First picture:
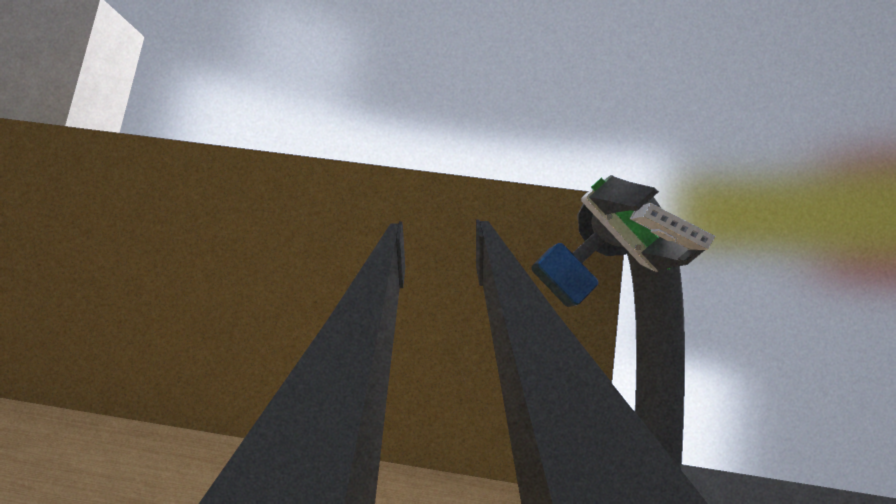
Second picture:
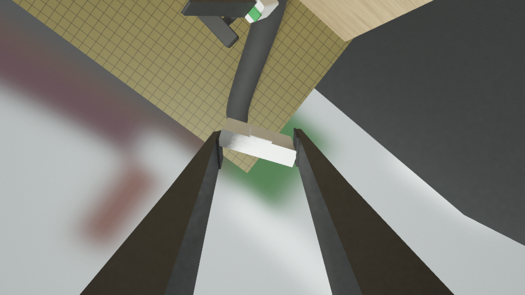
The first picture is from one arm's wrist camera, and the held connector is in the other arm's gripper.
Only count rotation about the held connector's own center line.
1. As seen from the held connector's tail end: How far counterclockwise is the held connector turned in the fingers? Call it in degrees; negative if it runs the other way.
-19
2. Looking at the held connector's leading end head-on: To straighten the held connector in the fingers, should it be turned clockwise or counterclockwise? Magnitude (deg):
clockwise, 19°
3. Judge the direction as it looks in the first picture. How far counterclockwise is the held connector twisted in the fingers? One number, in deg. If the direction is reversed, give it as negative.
+19
